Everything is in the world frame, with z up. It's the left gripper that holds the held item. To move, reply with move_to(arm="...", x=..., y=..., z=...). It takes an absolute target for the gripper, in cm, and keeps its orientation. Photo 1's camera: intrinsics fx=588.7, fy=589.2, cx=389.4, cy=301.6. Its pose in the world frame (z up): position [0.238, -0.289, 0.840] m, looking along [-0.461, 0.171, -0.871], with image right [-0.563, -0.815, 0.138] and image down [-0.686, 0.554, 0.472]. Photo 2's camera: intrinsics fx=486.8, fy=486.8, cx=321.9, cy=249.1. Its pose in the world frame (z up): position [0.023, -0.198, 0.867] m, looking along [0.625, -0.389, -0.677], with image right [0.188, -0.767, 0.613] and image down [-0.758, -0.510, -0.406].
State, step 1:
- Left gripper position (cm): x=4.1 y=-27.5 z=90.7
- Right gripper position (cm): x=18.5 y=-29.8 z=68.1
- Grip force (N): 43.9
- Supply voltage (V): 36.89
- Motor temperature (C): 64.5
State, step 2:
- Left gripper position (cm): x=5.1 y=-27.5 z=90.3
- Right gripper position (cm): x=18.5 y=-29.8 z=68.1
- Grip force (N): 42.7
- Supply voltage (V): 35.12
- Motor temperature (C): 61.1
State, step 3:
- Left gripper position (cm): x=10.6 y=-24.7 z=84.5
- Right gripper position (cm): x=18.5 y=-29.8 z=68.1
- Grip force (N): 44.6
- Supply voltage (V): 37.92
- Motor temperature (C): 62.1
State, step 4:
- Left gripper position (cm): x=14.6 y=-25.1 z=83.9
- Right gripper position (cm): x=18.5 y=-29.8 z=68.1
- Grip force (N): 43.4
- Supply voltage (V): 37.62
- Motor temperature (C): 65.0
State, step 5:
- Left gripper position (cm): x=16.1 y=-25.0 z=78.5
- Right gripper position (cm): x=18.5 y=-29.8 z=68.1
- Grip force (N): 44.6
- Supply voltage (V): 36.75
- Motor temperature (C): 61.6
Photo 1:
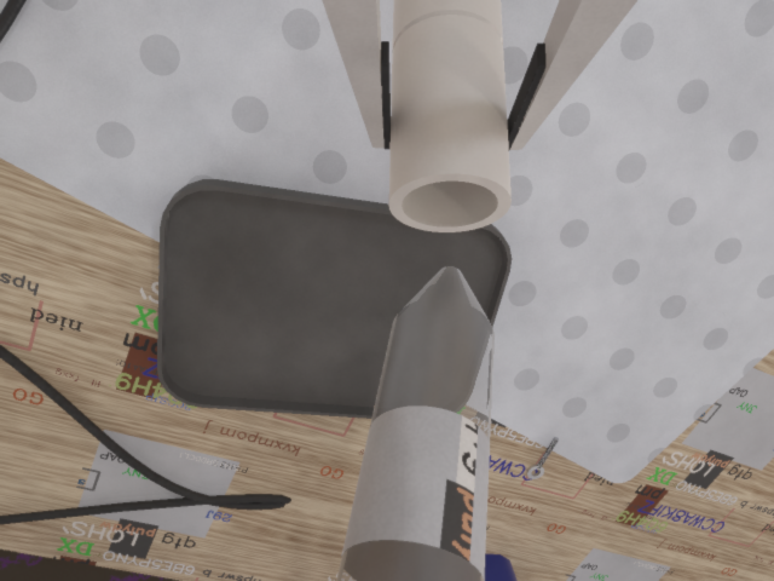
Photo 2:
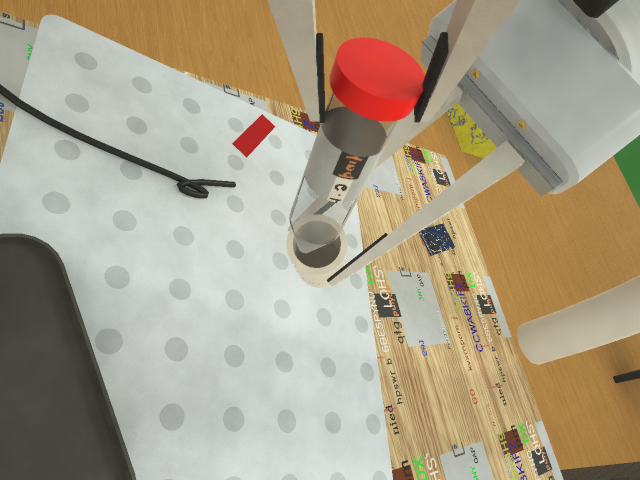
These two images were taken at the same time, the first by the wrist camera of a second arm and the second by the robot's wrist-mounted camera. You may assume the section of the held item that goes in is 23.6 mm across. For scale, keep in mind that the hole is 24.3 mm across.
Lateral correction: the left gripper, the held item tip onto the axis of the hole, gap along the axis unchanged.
move_to(arm="left", x=16.6, y=-25.2, z=79.0)
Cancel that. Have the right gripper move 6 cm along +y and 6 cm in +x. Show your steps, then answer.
Now at x=18.5 y=-29.8 z=68.1
Move by x=6.0 y=6.0 z=0.0
x: 18.5 + 6.0 = 24.5
y: -29.8 + 6.0 = -23.8
z: 68.1 + 0.0 = 68.1
So: move_to(arm="right", x=24.5, y=-23.8, z=68.1)
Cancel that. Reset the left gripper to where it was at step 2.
move_to(arm="left", x=5.1, y=-27.5, z=90.3)
